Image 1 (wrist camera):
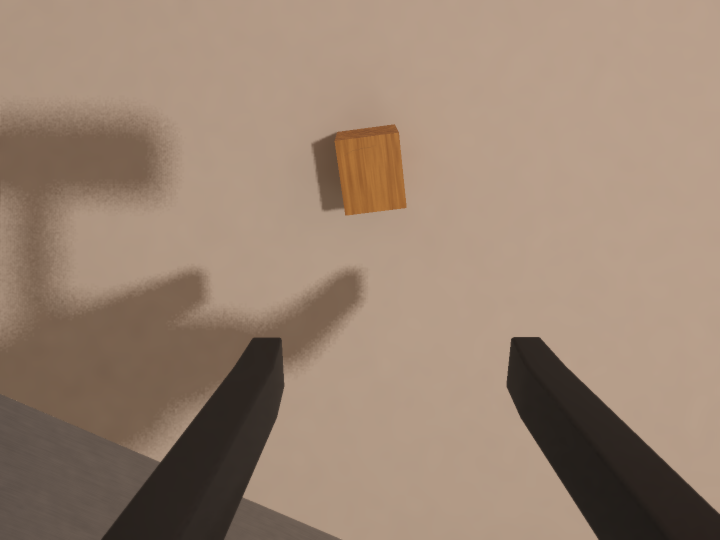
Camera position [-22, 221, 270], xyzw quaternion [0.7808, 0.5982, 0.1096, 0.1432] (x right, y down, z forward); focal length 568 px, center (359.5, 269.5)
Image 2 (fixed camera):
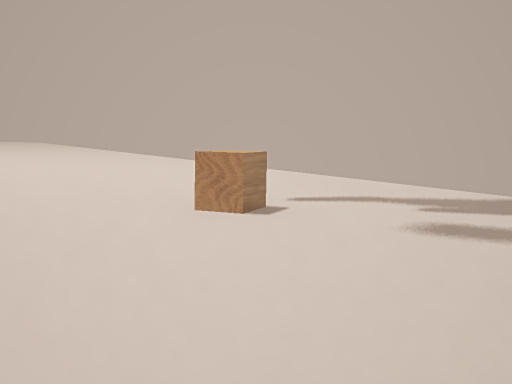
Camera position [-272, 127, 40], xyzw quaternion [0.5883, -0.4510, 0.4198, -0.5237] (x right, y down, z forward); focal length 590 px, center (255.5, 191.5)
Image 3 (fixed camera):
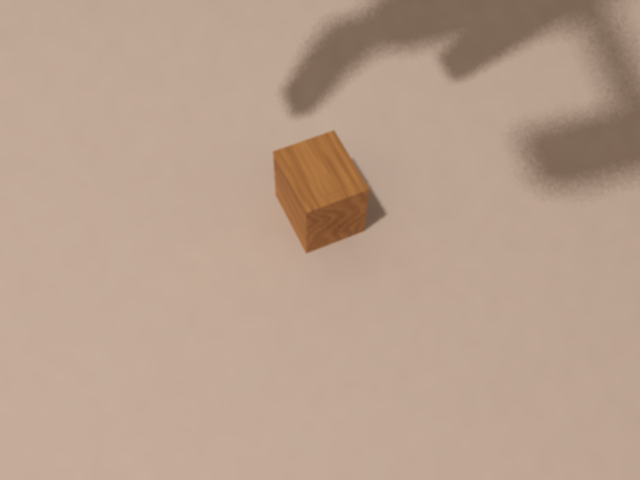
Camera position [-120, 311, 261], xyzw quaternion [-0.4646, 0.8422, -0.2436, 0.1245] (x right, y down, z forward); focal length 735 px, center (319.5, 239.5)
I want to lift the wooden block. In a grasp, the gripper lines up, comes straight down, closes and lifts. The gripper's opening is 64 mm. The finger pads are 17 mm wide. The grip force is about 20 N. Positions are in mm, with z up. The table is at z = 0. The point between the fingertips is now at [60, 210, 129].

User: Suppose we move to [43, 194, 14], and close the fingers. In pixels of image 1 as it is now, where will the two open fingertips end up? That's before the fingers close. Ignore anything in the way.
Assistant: [269, 215] and [407, 214]

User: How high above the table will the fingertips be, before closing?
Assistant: 14 mm

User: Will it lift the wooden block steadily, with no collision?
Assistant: No

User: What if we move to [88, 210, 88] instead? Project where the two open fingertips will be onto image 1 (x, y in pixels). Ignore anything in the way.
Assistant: [320, 371] and [494, 371]

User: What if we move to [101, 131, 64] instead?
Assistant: [156, 410] and [306, 410]

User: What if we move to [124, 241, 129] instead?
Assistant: [438, 511] and [640, 510]

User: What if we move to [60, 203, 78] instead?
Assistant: [282, 297] and [456, 297]
